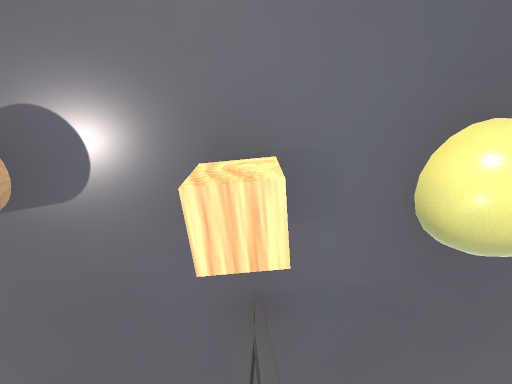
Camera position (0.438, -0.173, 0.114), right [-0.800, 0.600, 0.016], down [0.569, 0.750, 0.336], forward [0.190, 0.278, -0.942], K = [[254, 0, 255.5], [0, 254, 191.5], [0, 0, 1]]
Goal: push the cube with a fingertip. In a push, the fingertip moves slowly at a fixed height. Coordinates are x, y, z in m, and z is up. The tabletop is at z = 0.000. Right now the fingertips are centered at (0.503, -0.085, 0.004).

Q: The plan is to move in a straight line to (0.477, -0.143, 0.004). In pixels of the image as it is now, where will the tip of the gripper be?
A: (223, 210)

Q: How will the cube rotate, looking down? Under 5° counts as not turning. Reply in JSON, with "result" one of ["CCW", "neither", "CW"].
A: {"result": "CW"}
